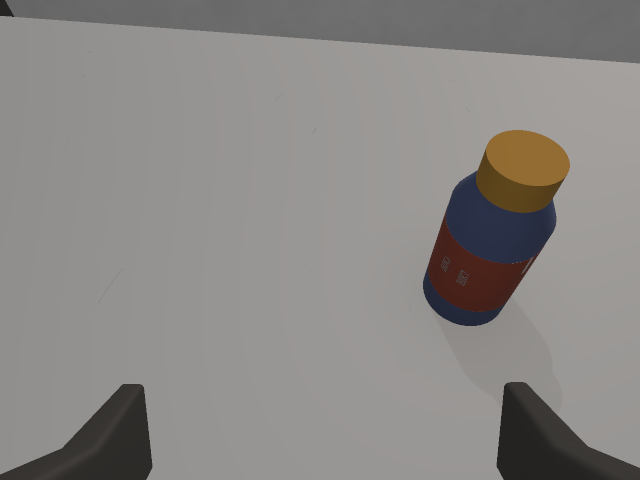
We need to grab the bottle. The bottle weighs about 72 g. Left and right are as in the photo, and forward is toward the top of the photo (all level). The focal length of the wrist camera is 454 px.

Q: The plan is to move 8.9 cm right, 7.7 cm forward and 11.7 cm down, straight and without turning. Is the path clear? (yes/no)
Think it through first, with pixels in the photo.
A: Path of the gripper's tip: (323, 427) to (493, 332)
Height above the table: 9.7 cm to -2.1 cm
After 12.6 cm, a finger hits the table at (564, 365).
Answer: no

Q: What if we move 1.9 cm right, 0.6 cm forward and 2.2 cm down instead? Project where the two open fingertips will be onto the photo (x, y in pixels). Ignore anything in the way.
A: (252, 426) and (542, 425)

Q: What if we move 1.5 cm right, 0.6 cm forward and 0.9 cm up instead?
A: (214, 386) and (578, 384)
